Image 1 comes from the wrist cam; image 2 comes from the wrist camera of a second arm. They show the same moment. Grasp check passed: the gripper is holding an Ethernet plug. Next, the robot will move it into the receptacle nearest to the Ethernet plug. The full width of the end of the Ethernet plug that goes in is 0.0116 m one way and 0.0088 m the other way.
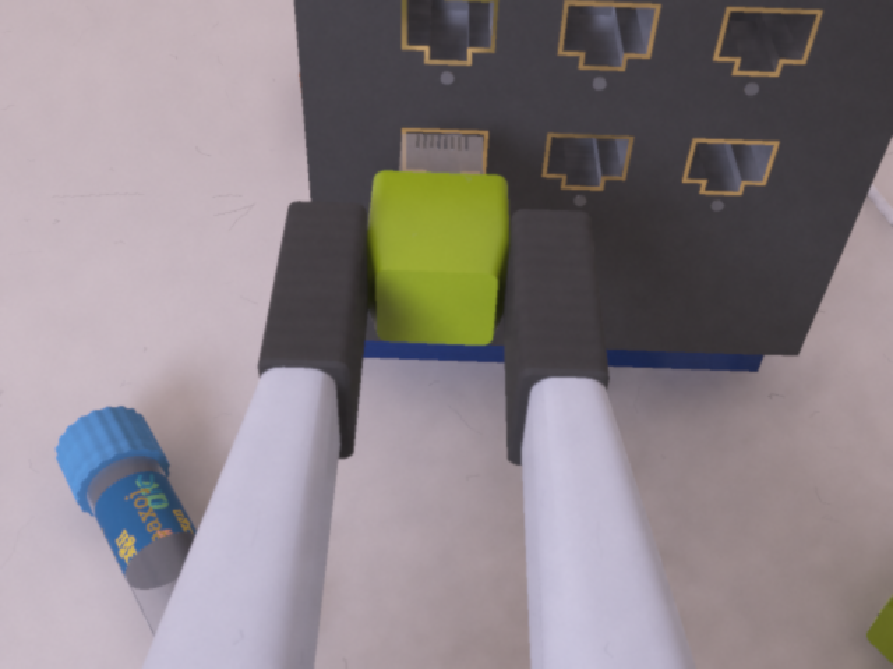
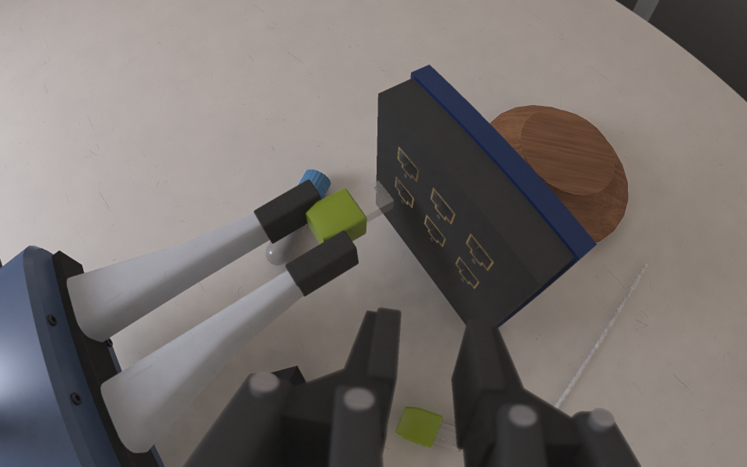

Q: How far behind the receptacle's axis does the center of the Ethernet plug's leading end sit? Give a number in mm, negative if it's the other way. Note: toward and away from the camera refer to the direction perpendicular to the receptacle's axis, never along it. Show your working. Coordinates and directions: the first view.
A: The first view: tip at (441, 153), receptacle at (444, 151)
The second view: tip at (386, 194), receptacle at (404, 192)
Let g be the gap along the axis, d the offset away from the first view's camera, and s the offset to the right in the first view
s ≈ -0.4 mm
In the first view it looks 0.2 mm out along the axis: 0.58 g + 0.81 d = 0.2
In the second view it looks 7.1 mm out along the axis: 0.94 g + 0.31 d - 0.14 s = 7.1
Solving: g = 9.7 mm, d = -6.7 mm
Final answer: -6.7
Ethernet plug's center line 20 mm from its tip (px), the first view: (438, 237)
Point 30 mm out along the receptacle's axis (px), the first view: (440, 281)
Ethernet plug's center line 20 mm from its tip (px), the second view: (345, 216)
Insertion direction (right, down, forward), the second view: [0.84, -0.49, 0.23]
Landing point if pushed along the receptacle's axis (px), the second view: (404, 183)
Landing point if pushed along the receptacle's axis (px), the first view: (443, 115)
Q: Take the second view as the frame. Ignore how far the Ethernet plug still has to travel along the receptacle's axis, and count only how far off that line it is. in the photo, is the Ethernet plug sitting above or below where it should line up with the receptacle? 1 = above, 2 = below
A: 1
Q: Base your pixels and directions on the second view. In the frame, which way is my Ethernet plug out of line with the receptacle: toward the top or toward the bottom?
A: top
